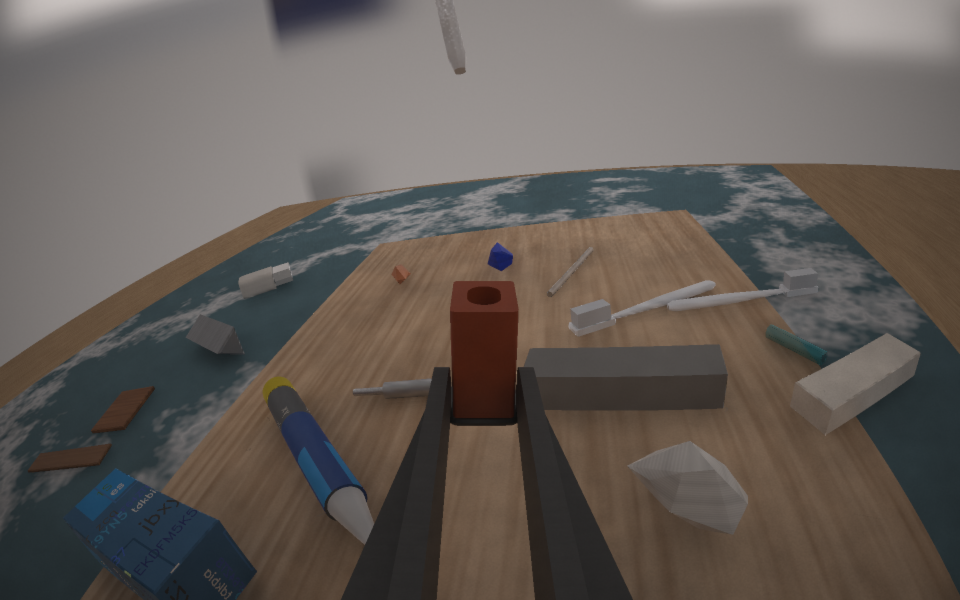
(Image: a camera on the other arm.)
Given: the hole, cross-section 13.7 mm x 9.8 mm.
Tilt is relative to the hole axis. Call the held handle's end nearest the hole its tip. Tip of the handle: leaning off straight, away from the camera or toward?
Toward
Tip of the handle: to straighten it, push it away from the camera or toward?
Away
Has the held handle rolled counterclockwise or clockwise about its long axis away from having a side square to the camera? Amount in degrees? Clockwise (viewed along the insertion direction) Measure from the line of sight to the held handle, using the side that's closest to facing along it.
0°
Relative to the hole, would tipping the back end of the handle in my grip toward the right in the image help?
Yes
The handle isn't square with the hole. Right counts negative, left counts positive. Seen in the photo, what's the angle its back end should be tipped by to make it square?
-12°
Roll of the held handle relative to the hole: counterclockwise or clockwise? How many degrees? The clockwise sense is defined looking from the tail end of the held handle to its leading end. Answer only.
0°
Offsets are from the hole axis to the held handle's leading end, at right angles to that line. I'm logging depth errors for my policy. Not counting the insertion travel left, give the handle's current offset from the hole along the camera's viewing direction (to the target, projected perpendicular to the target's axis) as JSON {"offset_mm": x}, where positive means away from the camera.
{"offset_mm": 3.0}
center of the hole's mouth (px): [484, 295]
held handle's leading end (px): [460, 71]
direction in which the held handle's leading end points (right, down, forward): [0.21, 0.97, 0.11]
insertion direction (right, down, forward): [0.00, 0.92, 0.40]
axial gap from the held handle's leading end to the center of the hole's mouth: 6.33 cm
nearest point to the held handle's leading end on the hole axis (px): [484, 70]
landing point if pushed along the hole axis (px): [462, 291]
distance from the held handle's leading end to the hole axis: 0.70 cm
